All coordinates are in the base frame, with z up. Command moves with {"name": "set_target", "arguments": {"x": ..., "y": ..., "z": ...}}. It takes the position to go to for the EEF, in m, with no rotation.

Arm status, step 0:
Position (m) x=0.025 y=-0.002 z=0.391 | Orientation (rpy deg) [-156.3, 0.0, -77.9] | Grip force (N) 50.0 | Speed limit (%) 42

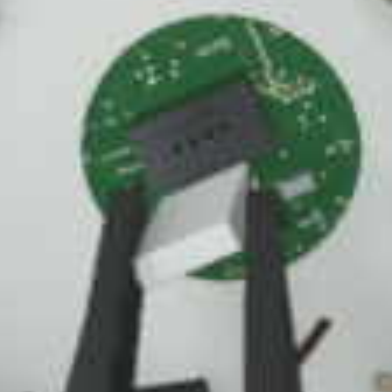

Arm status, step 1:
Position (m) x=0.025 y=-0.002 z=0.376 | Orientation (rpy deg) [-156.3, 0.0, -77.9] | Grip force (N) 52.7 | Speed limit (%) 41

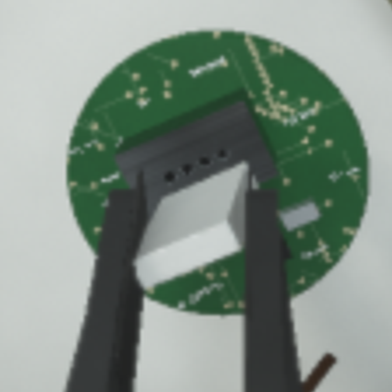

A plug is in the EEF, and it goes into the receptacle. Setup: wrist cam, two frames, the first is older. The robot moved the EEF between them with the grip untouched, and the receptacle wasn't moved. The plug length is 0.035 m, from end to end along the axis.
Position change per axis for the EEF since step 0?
x=0.000 y=0.000 z=-0.015
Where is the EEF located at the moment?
x=0.025 y=-0.002 z=0.376
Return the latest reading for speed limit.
41%
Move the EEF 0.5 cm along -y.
{"name": "set_target", "arguments": {"x": 0.025, "y": -0.007, "z": 0.376}}
